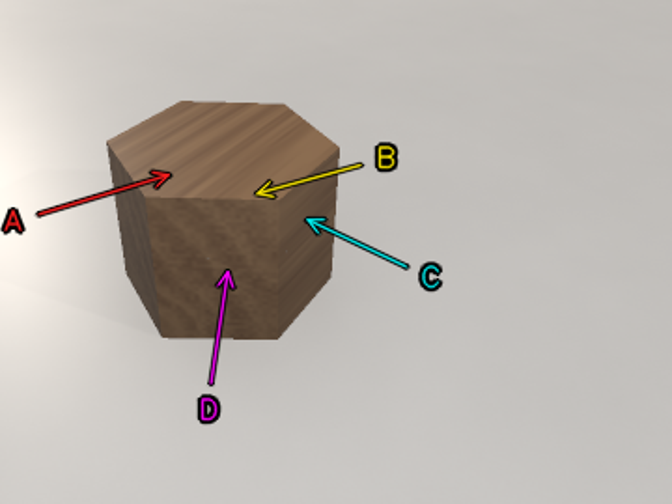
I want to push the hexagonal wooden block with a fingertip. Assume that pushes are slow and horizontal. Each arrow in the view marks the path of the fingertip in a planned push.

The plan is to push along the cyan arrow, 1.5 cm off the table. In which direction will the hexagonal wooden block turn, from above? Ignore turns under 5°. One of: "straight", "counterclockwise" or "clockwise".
counterclockwise

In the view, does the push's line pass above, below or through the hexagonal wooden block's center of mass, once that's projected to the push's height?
Above it

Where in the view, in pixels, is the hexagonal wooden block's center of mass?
[226, 214]

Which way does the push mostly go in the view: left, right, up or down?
left

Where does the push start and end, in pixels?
From [406, 266] to [307, 219]
